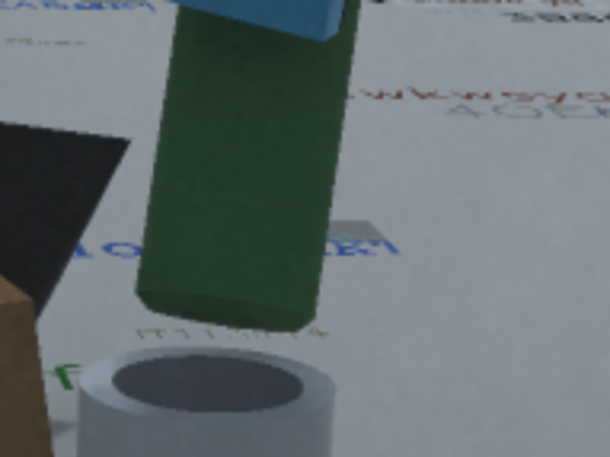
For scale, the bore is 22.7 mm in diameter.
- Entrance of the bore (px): (208, 383)
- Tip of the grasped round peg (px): (223, 320)
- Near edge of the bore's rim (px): (206, 412)
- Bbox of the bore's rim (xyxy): [112, 355, 303, 412]
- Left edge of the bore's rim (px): (111, 379)
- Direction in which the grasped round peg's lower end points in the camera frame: [-0.14, 0.99, -0.08]
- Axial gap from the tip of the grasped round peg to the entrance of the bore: 5.4 mm
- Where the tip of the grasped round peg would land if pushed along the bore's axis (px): (221, 363)
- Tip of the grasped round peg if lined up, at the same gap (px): (210, 339)
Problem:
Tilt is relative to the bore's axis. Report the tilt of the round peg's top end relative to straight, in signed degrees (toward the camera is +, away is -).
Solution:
-20.6°
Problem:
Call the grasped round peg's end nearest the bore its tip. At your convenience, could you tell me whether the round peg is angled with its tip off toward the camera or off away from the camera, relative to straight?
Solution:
Toward
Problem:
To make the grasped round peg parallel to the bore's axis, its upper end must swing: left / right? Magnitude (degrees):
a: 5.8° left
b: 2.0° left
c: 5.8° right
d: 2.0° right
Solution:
a
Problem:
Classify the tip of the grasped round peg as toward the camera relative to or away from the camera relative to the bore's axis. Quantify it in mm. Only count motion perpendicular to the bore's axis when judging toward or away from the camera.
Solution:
Away, 8.4 mm
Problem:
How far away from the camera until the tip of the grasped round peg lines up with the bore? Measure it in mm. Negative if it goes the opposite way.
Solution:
-8.4
